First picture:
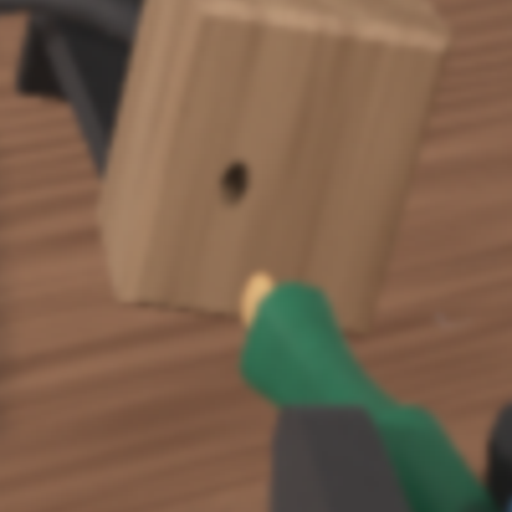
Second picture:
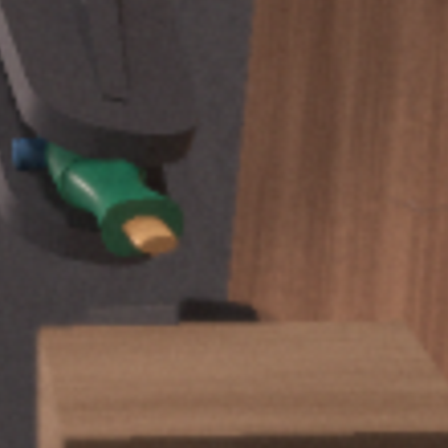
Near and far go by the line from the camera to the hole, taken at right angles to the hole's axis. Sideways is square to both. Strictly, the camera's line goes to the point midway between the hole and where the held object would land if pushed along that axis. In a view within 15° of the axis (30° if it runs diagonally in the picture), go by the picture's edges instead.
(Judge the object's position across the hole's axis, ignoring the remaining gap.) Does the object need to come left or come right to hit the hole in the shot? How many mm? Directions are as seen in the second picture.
Right, 1 mm

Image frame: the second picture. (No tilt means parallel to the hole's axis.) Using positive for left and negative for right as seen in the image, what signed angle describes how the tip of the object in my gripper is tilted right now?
-8°

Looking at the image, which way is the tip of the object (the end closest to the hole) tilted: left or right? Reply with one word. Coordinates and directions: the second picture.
right

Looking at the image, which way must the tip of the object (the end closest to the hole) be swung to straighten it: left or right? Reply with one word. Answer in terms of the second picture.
left

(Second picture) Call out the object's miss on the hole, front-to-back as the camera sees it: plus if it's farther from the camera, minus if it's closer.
-4 mm

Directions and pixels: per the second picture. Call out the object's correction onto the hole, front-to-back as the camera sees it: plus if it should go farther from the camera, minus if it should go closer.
+4 mm

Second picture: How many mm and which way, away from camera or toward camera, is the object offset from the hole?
4 mm toward the camera.

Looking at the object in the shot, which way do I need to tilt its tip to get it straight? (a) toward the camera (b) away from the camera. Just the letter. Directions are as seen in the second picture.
b

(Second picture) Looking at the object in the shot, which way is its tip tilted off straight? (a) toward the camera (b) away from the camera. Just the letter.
a

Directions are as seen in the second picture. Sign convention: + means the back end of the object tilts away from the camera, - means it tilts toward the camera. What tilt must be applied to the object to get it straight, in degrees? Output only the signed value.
-5
